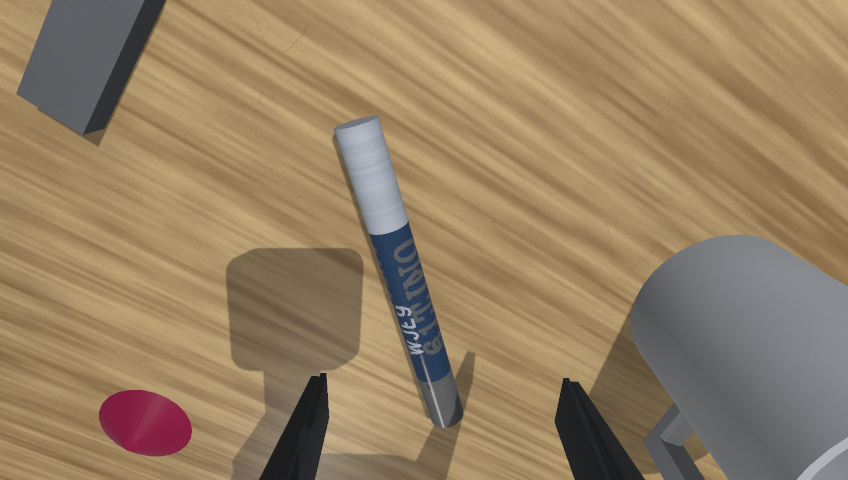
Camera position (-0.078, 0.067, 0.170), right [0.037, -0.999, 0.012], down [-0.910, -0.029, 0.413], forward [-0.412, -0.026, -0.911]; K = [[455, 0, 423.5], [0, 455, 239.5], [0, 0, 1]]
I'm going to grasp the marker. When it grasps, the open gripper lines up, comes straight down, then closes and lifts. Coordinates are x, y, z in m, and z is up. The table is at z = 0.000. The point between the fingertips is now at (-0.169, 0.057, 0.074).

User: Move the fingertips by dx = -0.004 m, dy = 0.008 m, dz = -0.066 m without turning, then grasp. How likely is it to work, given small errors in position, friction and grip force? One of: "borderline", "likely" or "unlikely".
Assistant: borderline

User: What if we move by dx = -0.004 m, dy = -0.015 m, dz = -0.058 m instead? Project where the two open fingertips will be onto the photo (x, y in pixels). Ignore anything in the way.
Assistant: (393, 297) and (553, 301)

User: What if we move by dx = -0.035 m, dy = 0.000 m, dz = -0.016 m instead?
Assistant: (341, 442) and (528, 445)

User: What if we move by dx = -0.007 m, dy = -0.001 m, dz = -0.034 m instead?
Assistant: (351, 339) and (531, 343)

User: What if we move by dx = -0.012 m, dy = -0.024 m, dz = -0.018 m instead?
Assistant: (414, 383) and (609, 387)

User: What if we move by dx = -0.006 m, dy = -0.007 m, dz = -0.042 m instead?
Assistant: (369, 325) and (542, 329)

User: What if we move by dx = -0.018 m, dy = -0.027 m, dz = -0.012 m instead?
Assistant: (423, 414) and (621, 418)

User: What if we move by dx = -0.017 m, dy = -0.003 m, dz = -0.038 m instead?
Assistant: (358, 355) and (529, 359)
